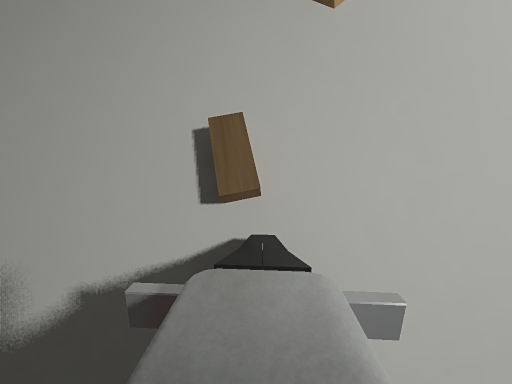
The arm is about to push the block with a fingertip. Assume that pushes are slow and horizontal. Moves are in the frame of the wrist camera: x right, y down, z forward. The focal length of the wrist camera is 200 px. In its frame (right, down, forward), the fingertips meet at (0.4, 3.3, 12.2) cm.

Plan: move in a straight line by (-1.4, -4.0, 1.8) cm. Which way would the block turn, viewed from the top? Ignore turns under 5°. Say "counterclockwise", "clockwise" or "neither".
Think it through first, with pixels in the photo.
The push goes from (262, 246) to (241, 183).
In the photo, it goes mostly up.
The center of mass is at (233, 155).
The push's line passes through the center of mass.
Pushing up, through the center of mass, slides it with almost no turn.
Answer: neither

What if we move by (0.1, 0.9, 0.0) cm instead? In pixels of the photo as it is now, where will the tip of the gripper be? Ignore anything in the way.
(264, 260)
